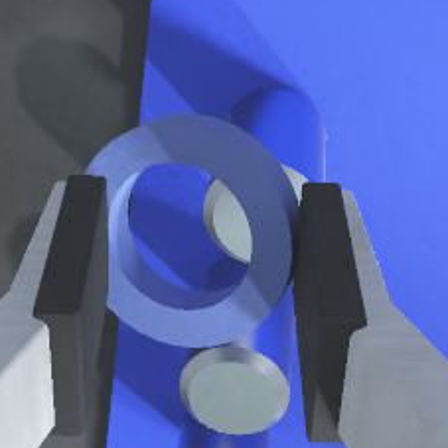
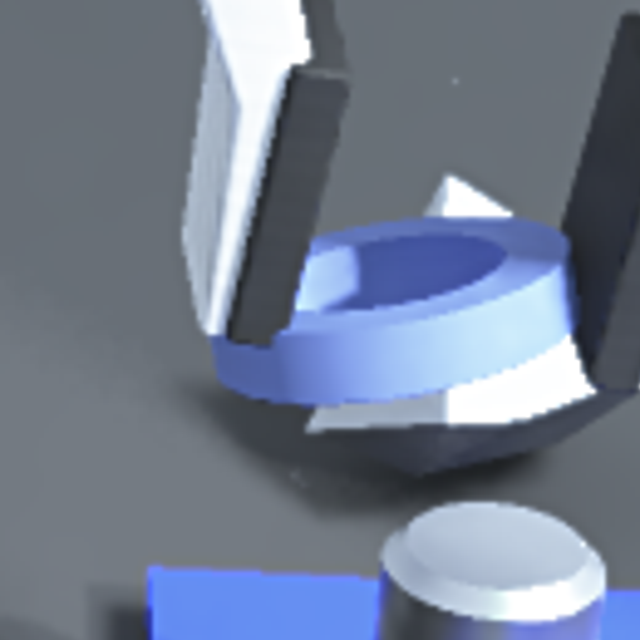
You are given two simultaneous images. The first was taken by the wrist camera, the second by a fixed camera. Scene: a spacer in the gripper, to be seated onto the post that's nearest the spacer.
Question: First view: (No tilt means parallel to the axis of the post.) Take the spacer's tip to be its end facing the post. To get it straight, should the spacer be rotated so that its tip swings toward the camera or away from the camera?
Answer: Toward the camera
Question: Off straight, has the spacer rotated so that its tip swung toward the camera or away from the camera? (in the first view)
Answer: Away from the camera
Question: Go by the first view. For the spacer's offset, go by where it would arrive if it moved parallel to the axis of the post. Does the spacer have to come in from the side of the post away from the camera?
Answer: No
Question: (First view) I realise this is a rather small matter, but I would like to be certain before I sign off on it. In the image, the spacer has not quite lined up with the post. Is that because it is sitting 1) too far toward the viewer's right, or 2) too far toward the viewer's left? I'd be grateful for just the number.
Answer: 2
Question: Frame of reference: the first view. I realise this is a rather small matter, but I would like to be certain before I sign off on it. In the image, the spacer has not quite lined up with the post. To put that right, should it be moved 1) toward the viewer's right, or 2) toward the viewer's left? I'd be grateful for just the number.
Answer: 1
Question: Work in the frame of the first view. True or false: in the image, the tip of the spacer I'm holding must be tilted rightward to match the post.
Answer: False
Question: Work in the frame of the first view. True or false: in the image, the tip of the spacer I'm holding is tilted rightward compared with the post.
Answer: True
